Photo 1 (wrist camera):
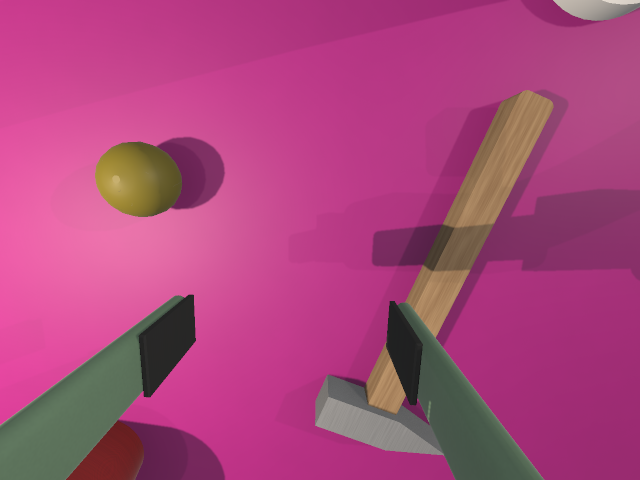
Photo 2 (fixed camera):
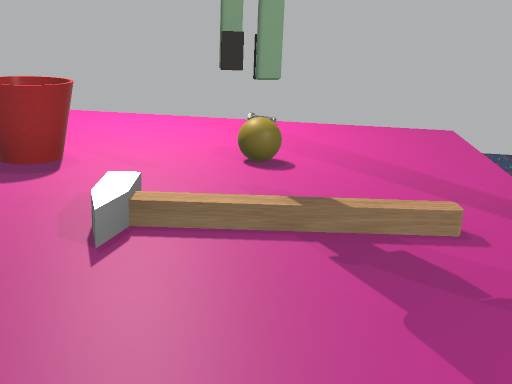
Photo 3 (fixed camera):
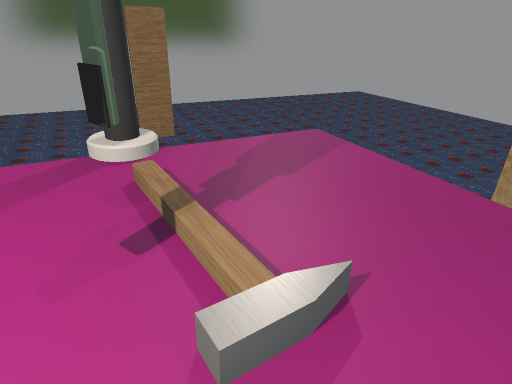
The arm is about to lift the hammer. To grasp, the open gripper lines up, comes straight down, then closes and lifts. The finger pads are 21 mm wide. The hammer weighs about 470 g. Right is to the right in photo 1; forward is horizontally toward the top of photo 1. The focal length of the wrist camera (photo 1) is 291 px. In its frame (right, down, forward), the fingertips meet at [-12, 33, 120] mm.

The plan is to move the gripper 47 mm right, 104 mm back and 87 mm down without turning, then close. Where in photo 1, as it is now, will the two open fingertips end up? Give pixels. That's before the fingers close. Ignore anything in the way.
[315, 394] and [417, 397]

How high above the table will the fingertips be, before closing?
13 mm

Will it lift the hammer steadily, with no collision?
Yes.

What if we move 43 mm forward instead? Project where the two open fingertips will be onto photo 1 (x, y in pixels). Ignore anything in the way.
[186, 212] and [392, 219]

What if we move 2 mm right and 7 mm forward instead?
[198, 300] and [392, 306]

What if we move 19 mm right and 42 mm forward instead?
[236, 216] and [440, 223]

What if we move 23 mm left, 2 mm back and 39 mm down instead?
[183, 289] and [328, 293]

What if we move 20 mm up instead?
[170, 343] and [400, 350]

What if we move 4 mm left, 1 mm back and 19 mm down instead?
[203, 301] and [369, 306]

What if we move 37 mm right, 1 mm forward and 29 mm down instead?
[292, 291] and [447, 296]
